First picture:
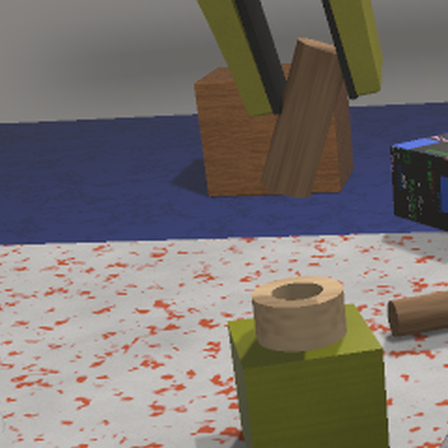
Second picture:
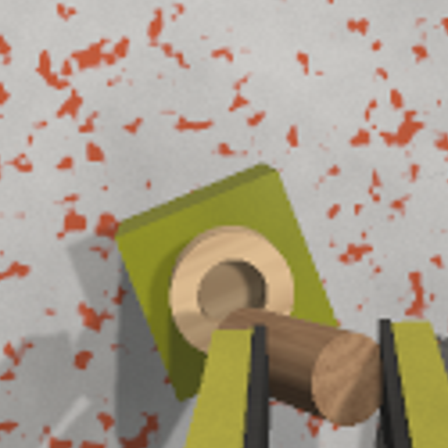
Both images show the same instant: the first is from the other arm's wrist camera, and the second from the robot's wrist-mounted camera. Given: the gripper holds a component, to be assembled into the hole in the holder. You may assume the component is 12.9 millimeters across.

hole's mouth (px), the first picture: [297, 291]
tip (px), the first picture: [285, 188]
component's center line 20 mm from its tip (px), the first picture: [306, 110]
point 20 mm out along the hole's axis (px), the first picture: [289, 217]
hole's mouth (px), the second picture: [232, 294]
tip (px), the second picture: [246, 345]
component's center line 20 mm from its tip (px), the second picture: [300, 363]
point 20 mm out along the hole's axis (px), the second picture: [239, 314]
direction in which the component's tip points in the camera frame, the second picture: [-0.50, 0.14, 0.85]
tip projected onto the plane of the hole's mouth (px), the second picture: [235, 313]
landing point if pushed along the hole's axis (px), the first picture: [296, 295]

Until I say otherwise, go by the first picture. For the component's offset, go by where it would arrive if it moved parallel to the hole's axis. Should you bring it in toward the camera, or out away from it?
Out away from it

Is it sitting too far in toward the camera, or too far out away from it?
Too far in toward the camera

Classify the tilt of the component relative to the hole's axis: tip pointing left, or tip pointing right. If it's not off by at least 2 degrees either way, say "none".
left

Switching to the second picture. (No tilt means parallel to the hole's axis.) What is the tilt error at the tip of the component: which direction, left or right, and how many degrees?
Left, 21°
